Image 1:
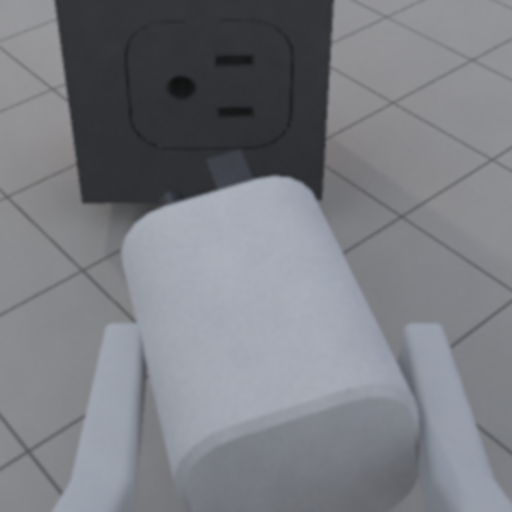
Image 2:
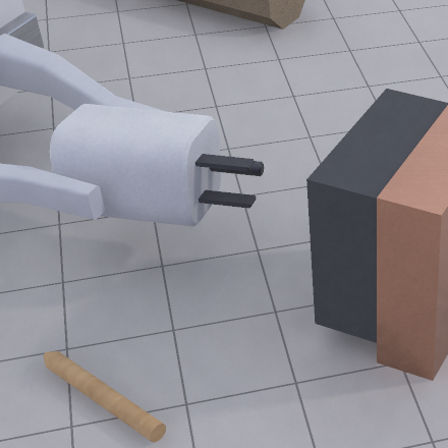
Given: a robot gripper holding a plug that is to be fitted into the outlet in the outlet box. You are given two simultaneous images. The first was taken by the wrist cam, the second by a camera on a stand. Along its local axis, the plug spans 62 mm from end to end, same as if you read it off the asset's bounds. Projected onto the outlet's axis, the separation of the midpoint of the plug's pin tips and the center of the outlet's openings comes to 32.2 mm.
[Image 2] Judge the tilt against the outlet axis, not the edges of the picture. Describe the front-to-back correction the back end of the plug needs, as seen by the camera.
Leaning away from the camera
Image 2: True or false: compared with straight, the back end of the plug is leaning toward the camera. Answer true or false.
true
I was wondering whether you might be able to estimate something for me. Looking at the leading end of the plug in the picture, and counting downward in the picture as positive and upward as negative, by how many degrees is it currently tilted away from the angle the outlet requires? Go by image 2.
-9.0°
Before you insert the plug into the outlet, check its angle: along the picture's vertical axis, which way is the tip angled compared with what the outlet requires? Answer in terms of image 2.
Up
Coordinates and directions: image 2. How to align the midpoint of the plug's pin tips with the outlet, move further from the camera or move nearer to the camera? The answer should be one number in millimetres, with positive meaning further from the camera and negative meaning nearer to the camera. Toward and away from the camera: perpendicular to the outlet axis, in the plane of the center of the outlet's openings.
-1.3
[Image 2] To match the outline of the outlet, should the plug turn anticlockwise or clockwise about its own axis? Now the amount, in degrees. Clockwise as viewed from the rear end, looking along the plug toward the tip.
Clockwise, 9.2 deg
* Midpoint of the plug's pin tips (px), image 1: (202, 190)
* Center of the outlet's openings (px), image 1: (209, 88)
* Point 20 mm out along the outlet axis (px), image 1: (208, 146)
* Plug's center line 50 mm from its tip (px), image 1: (281, 411)
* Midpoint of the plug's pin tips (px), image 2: (257, 176)
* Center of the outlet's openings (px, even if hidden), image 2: (346, 201)
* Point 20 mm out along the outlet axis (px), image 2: (289, 185)
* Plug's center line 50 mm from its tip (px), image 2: (108, 161)
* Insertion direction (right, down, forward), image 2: [0.92, 0.28, -0.29]
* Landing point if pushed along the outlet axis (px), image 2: (348, 201)
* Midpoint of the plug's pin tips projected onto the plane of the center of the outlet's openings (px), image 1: (204, 91)
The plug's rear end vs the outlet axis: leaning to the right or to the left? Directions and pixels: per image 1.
Right
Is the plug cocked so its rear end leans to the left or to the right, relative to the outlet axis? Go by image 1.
Right
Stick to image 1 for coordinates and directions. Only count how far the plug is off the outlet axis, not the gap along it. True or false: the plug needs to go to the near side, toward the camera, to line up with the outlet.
True
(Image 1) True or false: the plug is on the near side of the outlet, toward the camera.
False
